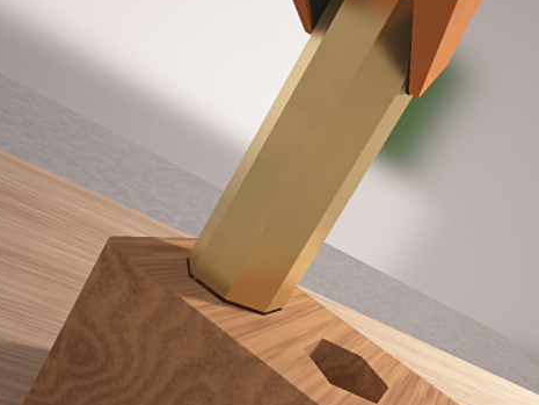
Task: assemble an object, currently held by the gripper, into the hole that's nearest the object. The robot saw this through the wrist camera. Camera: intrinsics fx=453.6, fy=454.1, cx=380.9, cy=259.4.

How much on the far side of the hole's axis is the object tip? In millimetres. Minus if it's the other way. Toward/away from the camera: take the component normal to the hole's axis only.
0.0
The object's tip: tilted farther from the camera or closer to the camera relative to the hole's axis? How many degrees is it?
0 degrees
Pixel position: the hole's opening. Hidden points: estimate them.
(235, 284)
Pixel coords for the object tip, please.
(237, 281)
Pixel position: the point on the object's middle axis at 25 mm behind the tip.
(272, 221)
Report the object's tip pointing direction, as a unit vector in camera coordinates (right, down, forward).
[-0.53, 0.83, 0.16]
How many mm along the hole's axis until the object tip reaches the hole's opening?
1.4 mm
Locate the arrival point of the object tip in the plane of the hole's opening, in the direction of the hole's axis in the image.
(235, 284)
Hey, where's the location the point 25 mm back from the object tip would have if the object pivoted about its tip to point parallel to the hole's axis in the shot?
(272, 221)
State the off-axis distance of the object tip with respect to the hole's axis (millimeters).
0.1
